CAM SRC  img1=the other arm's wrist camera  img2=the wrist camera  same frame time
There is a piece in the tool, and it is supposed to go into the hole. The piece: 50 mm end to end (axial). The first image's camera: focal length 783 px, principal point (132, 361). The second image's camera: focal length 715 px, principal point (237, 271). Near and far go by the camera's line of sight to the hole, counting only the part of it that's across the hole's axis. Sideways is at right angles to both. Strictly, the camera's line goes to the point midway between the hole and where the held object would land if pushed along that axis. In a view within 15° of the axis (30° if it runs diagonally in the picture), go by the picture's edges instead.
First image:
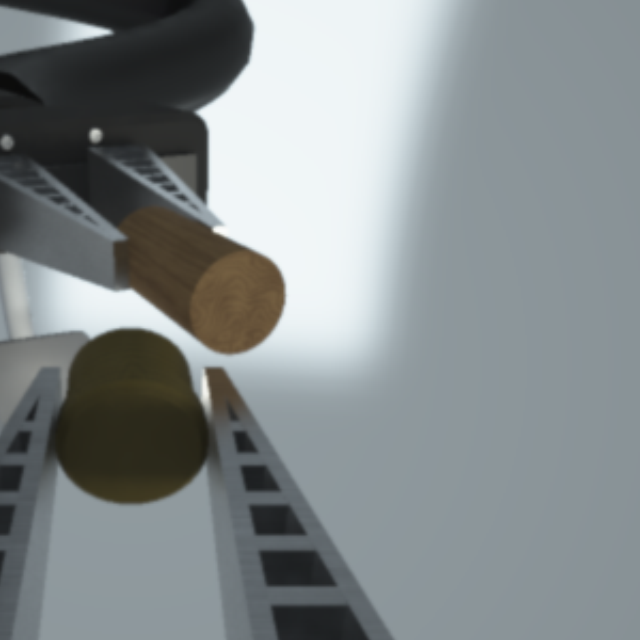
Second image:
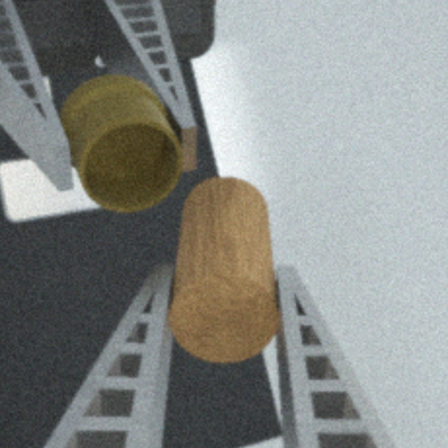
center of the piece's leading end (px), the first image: (239, 304)
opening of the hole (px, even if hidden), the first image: (129, 381)
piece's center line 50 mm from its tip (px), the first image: (151, 249)
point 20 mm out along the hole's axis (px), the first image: (127, 338)
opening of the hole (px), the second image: (132, 167)
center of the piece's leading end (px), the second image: (225, 215)
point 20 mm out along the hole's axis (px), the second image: (152, 208)
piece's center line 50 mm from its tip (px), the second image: (224, 319)
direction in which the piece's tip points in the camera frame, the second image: [-0.01, -0.53, 0.85]
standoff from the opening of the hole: 6 mm
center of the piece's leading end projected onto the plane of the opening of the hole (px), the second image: (219, 204)
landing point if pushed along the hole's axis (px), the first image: (243, 316)

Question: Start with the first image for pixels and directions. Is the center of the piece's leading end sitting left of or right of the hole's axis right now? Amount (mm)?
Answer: right, 27 mm

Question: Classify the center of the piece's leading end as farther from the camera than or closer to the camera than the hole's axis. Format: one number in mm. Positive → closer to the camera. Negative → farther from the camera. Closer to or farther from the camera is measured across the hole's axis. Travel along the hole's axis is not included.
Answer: 12

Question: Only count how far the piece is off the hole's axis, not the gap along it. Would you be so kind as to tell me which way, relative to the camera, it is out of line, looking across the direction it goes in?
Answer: Toward the camera

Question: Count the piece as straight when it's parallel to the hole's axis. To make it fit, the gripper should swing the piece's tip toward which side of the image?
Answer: Left

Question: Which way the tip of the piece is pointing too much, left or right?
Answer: It points too much to the right.

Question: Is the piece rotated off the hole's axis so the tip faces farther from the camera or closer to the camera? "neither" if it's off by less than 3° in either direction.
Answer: closer

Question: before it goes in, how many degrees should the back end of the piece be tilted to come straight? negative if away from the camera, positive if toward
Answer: +4.0°
